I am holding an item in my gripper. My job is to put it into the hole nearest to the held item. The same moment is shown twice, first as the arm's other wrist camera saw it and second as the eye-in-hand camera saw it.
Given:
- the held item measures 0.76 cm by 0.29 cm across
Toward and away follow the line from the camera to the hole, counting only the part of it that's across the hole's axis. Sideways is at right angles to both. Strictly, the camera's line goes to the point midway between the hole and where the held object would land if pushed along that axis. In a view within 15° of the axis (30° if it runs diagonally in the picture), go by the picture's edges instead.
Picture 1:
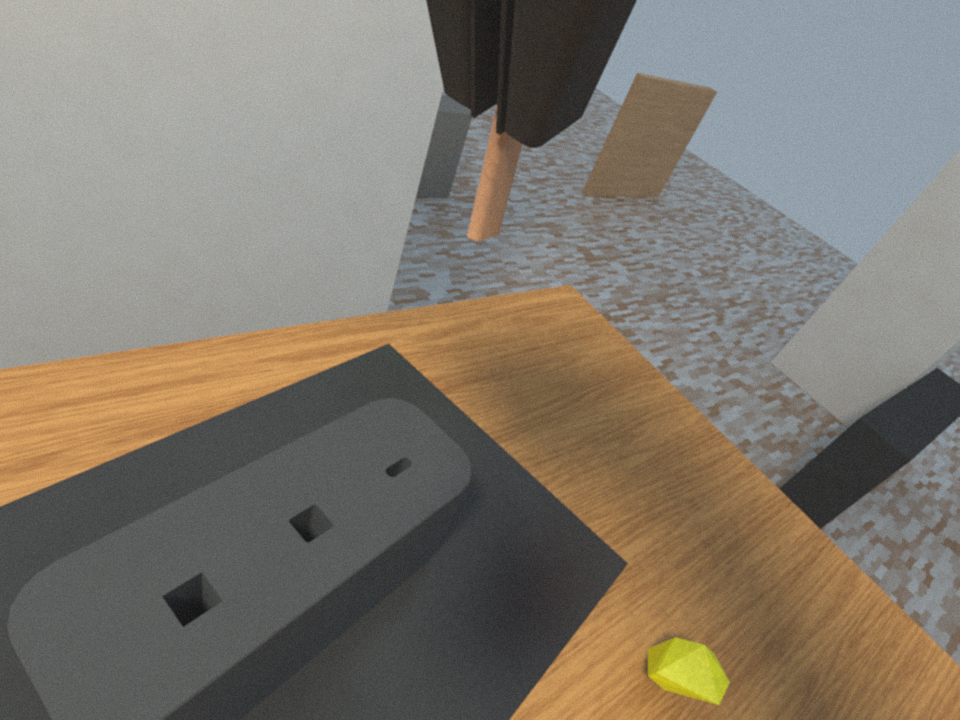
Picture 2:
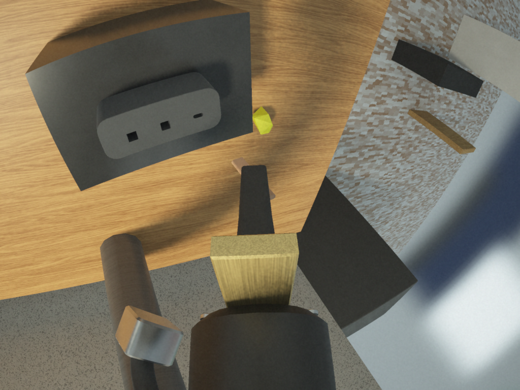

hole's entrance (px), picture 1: (399, 467)
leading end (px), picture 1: (483, 234)
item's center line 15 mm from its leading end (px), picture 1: (503, 151)
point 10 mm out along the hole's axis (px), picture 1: (407, 442)
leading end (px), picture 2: (237, 160)
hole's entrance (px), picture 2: (198, 115)
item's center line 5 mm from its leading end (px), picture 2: (240, 164)
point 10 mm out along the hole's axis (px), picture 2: (202, 121)
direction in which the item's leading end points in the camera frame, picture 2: [-0.45, -0.57, 0.69]
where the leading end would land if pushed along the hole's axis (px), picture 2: (203, 111)
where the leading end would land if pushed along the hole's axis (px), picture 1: (405, 453)

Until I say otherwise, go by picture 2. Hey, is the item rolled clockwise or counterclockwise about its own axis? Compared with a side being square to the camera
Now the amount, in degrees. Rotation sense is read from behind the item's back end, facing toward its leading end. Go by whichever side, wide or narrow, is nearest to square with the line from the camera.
Hard to tell from this view: somewhere between 43° clockwise and 15° clockwise. A closer look or another angle would help.

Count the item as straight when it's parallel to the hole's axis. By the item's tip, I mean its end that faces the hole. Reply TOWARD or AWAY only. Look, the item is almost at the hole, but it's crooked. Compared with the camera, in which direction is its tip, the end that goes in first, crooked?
AWAY

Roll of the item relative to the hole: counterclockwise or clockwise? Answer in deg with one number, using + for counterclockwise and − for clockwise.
+1

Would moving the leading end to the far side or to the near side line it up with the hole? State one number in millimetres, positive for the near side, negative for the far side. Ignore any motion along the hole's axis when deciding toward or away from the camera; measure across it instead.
0

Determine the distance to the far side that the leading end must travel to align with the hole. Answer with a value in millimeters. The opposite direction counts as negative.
0

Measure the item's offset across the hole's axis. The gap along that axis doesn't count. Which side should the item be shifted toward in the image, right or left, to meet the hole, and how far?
Left, 5 mm

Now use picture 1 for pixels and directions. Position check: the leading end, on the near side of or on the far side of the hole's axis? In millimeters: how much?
far side, 5 mm
